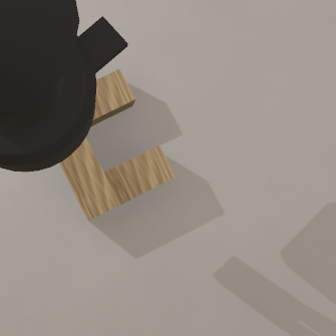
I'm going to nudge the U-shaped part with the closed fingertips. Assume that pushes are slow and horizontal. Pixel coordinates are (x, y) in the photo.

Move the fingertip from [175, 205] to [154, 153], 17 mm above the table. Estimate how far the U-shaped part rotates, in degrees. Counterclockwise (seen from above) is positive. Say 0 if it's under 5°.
19
